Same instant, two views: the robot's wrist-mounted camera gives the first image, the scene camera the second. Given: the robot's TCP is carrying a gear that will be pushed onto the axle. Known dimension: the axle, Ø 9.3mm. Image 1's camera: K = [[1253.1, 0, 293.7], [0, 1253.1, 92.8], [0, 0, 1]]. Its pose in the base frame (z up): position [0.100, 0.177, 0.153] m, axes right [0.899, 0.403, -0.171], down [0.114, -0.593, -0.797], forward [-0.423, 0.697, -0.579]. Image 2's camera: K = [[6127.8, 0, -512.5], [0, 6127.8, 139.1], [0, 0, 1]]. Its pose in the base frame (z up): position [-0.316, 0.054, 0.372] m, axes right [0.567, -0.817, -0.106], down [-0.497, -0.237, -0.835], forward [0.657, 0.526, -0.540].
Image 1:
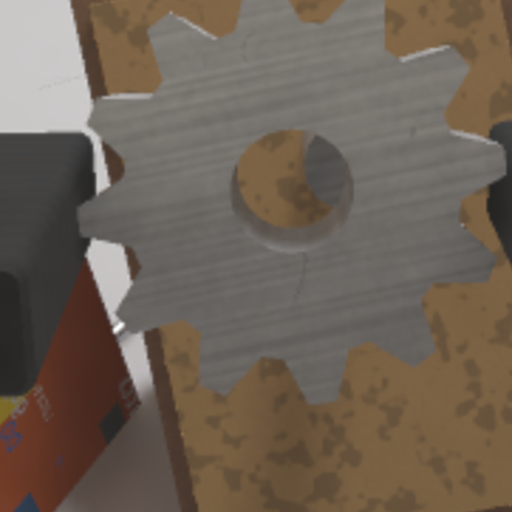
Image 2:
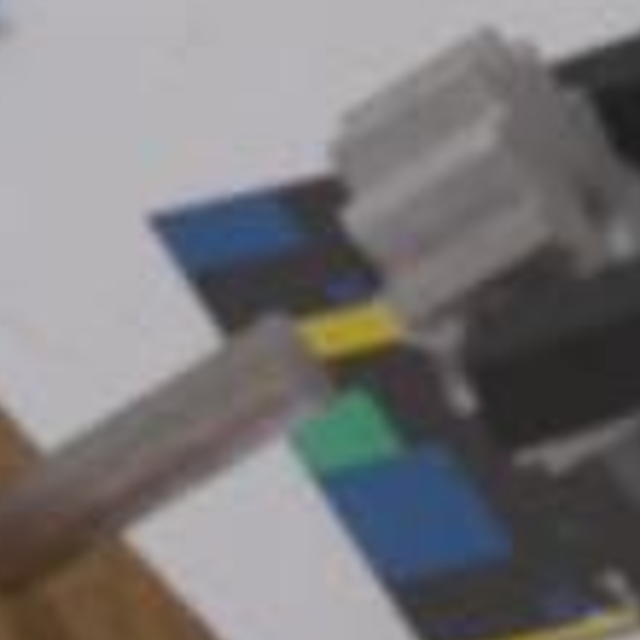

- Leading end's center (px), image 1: (291, 174)
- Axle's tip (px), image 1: (349, 165)
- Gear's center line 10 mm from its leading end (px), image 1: (292, 185)
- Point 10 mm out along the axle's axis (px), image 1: (354, 174)
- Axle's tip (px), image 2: (302, 360)
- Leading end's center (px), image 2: (448, 293)
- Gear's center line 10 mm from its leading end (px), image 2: (550, 231)
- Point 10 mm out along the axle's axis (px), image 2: (400, 301)
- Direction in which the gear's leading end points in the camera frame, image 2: [-0.76, 0.51, 0.39]
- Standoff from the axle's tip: 15.6 mm
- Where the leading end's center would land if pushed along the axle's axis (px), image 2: (293, 387)
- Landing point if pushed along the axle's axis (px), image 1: (291, 160)

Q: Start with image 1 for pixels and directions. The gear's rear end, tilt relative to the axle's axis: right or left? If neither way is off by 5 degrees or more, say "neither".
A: neither

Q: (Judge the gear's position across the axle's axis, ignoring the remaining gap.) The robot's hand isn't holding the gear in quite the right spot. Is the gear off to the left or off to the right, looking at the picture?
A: It's off to the left.
